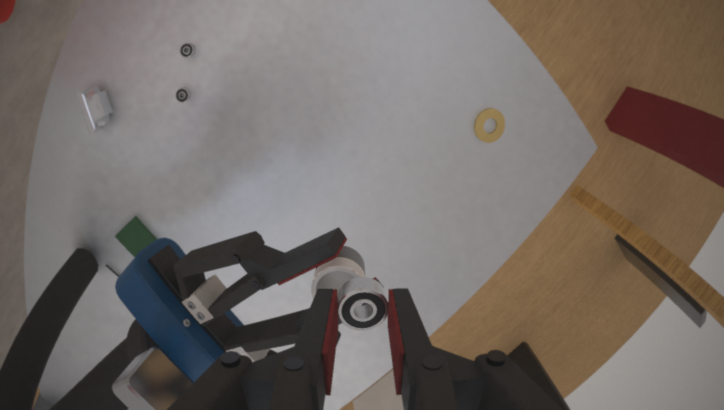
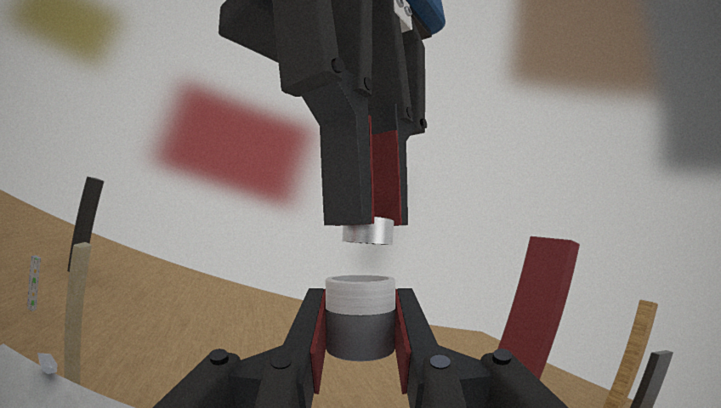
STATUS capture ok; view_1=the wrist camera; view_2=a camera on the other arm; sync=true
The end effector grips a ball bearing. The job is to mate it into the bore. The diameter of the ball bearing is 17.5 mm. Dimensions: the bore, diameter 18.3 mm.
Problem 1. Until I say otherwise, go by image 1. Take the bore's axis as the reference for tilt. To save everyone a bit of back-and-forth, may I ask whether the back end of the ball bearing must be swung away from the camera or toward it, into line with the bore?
Toward
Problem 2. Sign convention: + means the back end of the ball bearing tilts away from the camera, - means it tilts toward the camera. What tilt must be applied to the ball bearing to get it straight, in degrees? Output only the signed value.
-2.3
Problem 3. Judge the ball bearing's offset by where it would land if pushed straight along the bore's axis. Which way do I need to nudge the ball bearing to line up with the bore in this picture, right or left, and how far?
Left, 8.7 mm
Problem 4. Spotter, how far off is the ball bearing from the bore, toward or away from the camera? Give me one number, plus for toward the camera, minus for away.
+3.6 mm
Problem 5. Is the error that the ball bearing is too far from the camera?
No
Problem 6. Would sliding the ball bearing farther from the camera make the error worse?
No
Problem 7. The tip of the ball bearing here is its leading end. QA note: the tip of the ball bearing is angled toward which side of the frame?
Left
